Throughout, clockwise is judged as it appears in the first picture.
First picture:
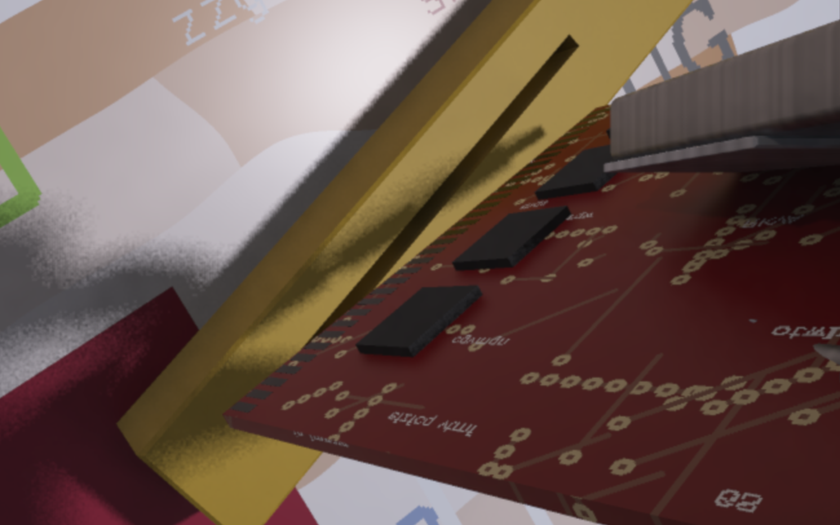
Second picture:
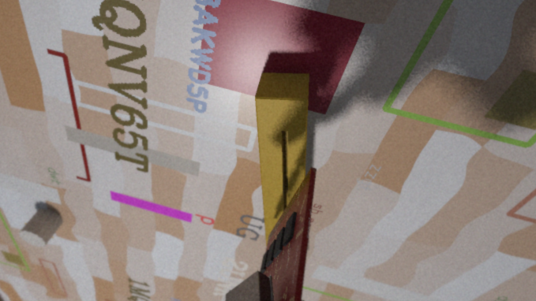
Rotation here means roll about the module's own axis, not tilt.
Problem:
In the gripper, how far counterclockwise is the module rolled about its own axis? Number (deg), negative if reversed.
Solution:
31
